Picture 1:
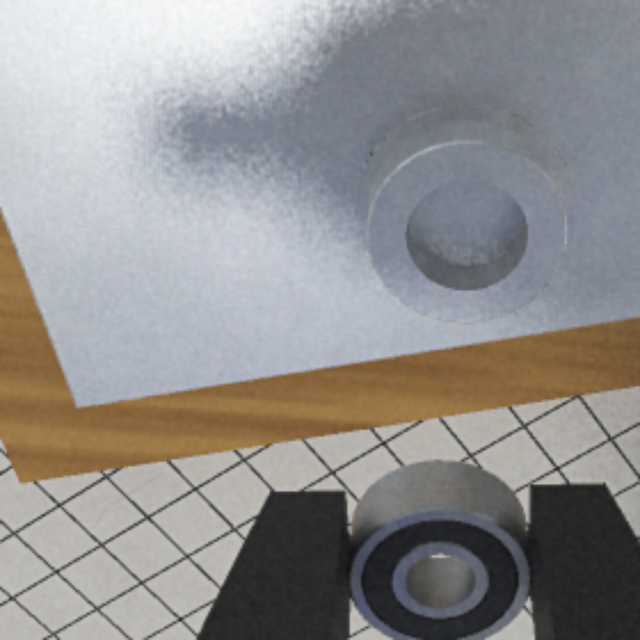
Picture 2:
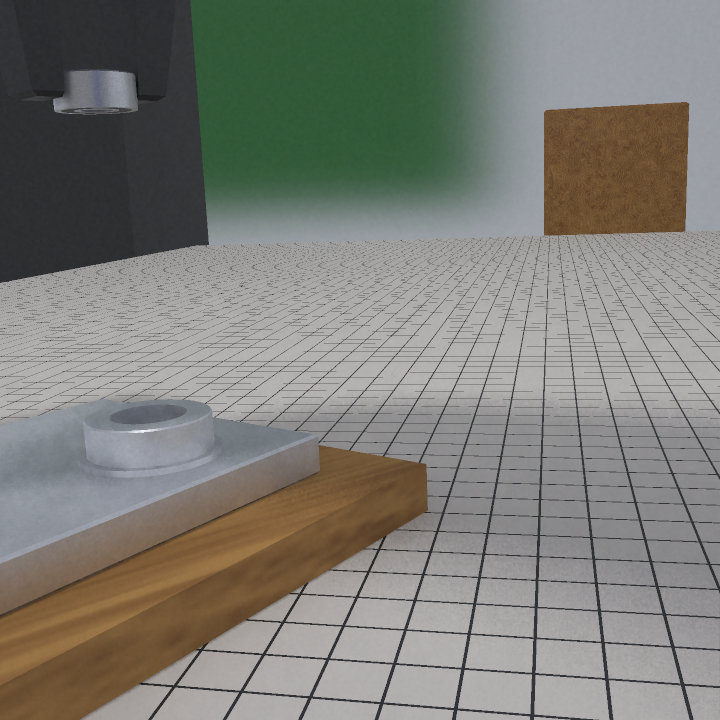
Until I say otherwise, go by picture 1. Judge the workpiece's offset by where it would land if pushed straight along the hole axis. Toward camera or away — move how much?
0.8 mm away from the camera.
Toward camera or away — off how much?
0.8 mm toward the camera.
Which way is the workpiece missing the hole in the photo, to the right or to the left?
It's missing it to the left.
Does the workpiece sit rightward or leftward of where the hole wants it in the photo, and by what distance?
Leftward, 5.2 mm
